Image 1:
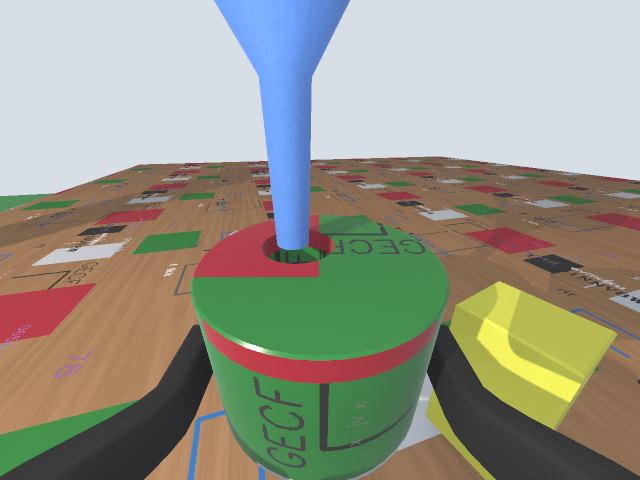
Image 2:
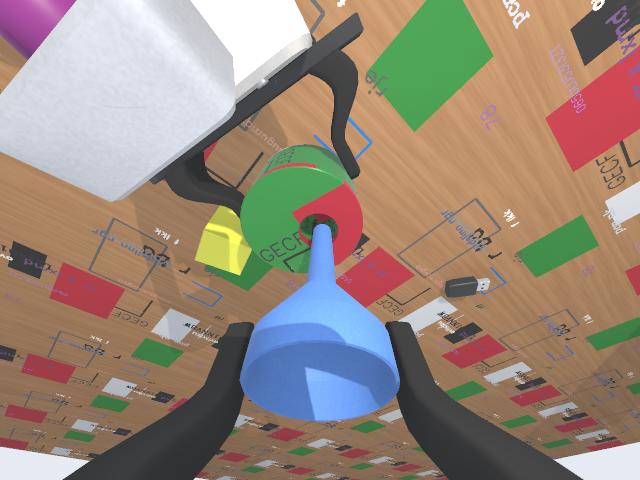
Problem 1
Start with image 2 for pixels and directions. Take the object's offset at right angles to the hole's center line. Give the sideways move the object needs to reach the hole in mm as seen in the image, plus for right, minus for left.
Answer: -2 mm
